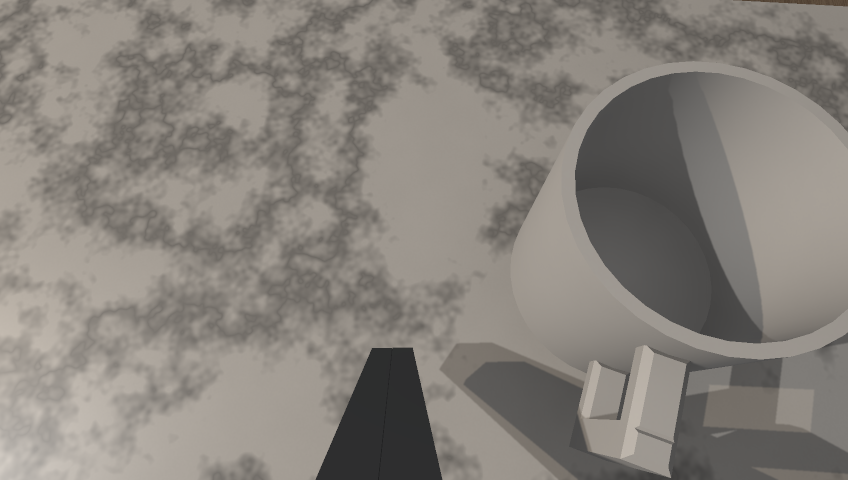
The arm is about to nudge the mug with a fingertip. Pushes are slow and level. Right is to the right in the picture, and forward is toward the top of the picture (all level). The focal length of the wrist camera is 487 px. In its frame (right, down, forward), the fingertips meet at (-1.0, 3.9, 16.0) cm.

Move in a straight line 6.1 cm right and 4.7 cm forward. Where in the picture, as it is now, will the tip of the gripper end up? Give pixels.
(564, 225)

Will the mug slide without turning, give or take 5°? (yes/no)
no

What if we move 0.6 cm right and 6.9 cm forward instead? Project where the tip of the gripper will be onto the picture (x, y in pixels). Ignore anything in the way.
(411, 170)

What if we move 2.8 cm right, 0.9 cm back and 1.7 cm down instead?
(473, 389)

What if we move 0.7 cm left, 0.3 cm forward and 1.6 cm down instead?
(377, 355)

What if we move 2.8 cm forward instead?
(394, 275)
